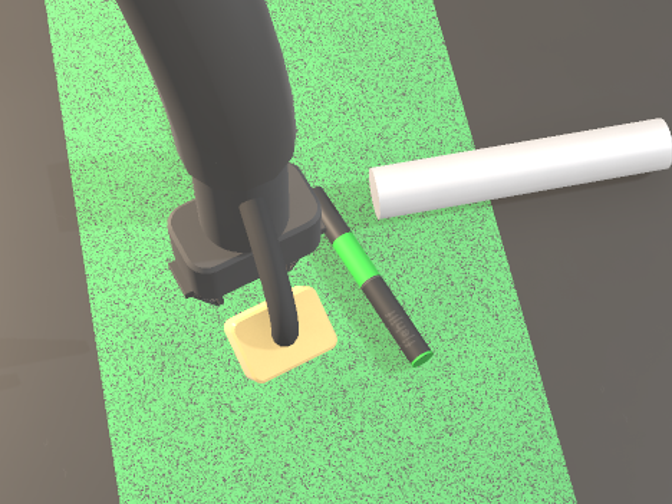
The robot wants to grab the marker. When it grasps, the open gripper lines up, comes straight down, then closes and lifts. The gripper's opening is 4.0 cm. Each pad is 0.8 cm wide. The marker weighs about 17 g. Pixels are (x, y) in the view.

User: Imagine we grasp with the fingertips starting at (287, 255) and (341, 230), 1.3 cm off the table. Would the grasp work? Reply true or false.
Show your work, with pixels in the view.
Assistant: Way in: a finger hits the marker at (344, 233).
Answer: false
